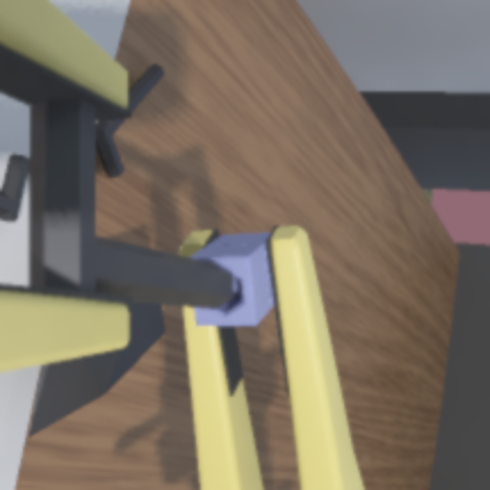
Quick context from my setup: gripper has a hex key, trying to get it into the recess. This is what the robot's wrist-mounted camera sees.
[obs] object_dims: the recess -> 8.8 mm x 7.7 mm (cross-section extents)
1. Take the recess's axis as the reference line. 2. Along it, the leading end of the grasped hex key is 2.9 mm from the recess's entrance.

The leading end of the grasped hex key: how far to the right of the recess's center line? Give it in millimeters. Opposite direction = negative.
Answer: 0
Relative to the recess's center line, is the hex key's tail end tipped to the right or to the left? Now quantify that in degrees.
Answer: 4° left
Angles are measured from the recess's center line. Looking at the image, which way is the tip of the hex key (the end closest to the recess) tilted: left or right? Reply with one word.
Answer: right
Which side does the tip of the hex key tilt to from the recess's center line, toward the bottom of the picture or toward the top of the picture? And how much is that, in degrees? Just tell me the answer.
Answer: 17° down
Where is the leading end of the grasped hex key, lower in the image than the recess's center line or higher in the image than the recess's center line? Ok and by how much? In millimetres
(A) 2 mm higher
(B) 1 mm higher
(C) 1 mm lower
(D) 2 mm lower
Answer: A
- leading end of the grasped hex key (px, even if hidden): x=215, y=286
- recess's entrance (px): x=221, y=292
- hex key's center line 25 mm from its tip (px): x=163, y=277
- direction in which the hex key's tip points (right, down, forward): [0.36, -0.01, 0.93]
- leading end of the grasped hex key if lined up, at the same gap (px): x=217, y=296
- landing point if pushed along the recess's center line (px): x=220, y=283
